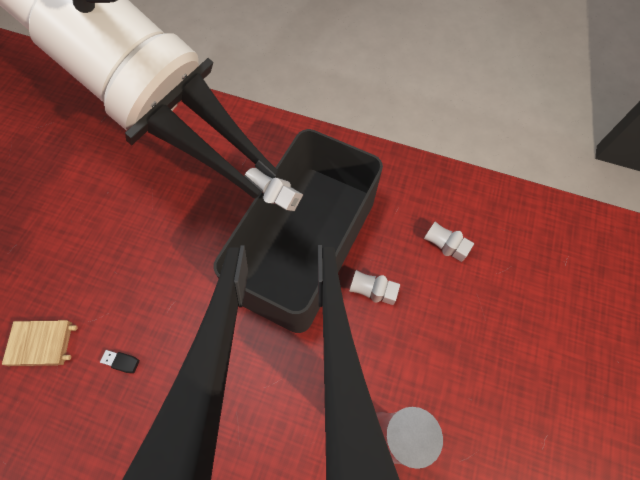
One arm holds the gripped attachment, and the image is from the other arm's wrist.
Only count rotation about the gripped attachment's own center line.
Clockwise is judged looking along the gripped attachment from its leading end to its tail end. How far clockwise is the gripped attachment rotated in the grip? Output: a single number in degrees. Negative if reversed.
-31.4
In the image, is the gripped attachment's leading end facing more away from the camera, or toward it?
toward
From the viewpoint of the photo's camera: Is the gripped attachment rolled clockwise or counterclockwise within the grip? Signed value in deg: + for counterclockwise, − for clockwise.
31.4
